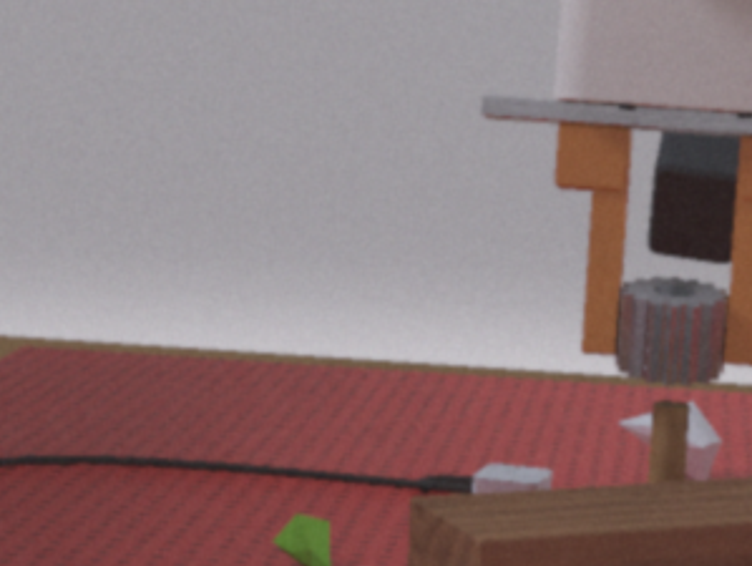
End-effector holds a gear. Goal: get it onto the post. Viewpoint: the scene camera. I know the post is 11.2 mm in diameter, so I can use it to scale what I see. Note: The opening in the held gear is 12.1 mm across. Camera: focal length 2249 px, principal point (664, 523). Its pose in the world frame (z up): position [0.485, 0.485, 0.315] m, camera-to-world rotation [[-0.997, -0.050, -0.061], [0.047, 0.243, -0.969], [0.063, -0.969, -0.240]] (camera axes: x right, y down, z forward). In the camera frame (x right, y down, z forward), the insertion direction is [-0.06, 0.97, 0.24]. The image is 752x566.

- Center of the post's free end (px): (671, 404)
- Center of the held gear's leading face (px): (669, 369)
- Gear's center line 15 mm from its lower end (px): (672, 320)
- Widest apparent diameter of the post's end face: 38 px
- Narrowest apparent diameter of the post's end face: 7 px
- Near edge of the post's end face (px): (671, 407)
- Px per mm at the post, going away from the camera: 0.6
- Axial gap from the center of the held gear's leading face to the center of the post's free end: 10.4 mm
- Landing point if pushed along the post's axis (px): (666, 403)

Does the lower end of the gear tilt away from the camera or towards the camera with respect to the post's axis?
Away

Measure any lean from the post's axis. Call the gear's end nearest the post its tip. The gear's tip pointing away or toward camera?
away

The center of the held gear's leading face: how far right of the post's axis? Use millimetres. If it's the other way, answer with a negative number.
-1.4

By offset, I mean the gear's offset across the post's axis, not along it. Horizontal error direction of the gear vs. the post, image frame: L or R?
L

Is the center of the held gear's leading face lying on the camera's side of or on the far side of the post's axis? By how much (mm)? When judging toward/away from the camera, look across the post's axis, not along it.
Hard to tell from this view: probably between 5.0 mm to the camera's side and 12.0 mm to the far side. A closer look or another angle would help.

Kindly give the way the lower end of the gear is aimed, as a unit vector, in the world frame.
[0.00, -0.13, -0.99]

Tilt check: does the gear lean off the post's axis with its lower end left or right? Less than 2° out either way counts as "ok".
ok

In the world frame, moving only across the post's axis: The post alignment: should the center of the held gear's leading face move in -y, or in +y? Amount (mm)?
Can't tell exactly from this view: probably between 3.0 mm -y and 13.0 mm +y. I'd look again from closer, or from another side.

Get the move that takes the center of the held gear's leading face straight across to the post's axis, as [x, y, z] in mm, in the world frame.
[-1.4, 0.1, 0.0]
